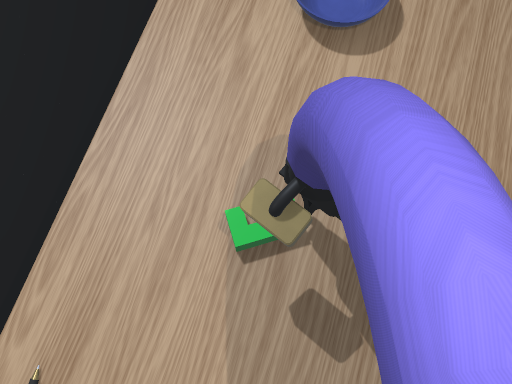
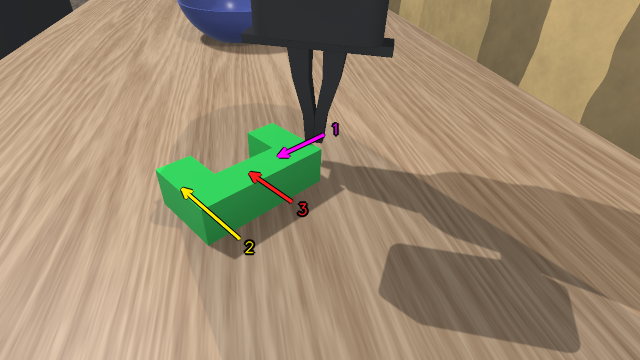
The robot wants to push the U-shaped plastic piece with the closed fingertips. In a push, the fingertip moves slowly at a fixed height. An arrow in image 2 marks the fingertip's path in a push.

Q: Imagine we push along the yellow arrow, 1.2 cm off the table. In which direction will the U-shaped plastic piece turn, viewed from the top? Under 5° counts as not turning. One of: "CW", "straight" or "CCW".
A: CW

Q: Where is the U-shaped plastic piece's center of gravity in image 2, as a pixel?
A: (248, 178)
